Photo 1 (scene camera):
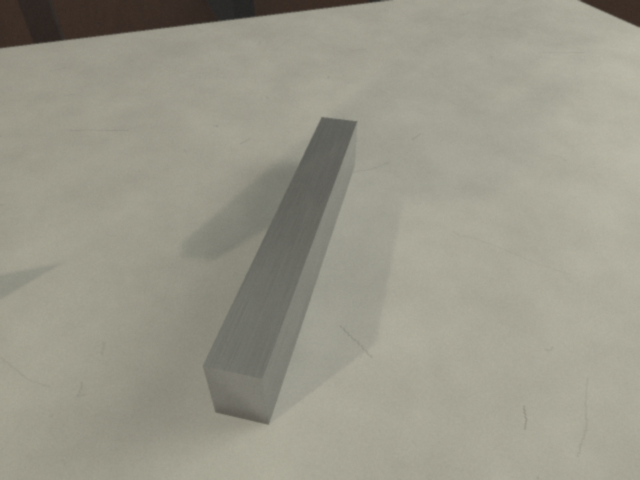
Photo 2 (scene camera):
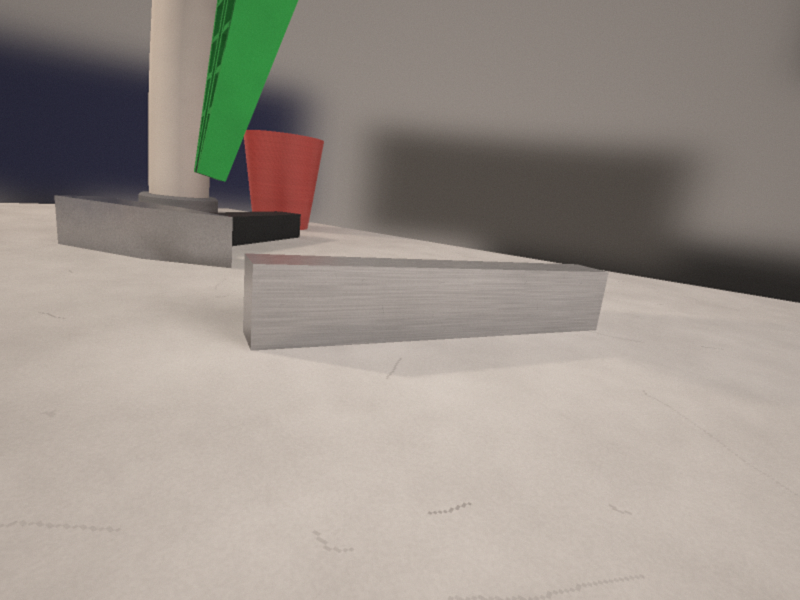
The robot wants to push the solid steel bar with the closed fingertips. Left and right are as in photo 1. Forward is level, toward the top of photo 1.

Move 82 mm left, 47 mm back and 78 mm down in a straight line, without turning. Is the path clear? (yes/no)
no
